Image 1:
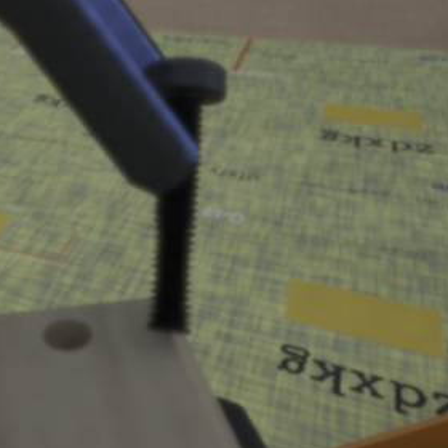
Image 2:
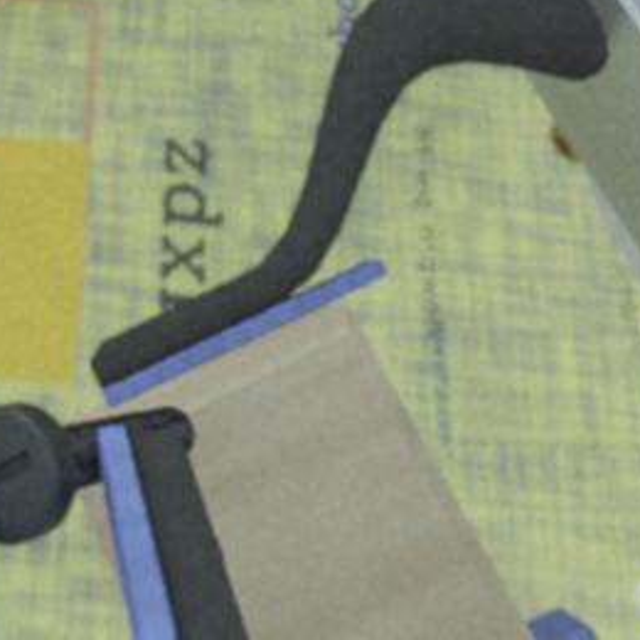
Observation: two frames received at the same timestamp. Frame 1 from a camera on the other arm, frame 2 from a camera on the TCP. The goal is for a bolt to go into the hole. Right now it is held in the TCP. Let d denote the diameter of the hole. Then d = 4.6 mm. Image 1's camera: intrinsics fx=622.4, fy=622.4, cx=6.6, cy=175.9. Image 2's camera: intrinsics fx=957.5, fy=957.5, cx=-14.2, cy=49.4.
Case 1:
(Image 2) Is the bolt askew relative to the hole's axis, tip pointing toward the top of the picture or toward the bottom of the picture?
up

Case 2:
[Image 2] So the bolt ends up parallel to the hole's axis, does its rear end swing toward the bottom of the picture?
no
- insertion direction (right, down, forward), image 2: [0.03, 0.29, 0.96]
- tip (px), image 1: (168, 331)
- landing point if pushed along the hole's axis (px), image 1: (168, 341)
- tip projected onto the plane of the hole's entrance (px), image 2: (170, 430)

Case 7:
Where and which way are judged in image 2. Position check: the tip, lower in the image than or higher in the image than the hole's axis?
higher
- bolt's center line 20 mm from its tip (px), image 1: (181, 108)
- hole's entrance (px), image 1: (67, 334)

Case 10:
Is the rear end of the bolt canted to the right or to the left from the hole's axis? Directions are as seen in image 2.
left

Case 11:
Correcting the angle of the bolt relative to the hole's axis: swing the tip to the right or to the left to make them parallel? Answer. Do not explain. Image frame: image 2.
left
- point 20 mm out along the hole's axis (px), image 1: (51, 129)
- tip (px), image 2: (172, 432)
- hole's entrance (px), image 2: (194, 557)
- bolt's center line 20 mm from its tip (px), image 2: (32, 466)
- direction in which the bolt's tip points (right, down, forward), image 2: [0.58, 0.21, 0.79]

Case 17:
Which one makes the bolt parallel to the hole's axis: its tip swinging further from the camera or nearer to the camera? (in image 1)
further

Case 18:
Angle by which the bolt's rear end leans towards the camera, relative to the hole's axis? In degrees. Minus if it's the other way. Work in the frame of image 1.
-32.9
